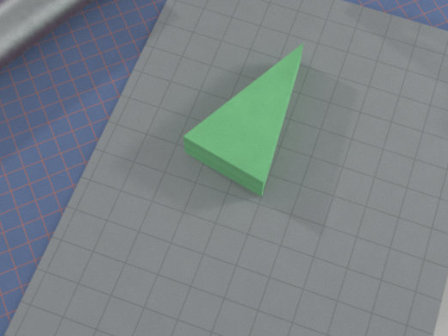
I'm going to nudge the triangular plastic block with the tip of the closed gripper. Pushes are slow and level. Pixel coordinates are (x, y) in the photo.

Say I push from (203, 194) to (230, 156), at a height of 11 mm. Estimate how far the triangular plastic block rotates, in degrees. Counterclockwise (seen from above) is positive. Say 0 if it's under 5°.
0

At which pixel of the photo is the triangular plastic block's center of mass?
(250, 126)
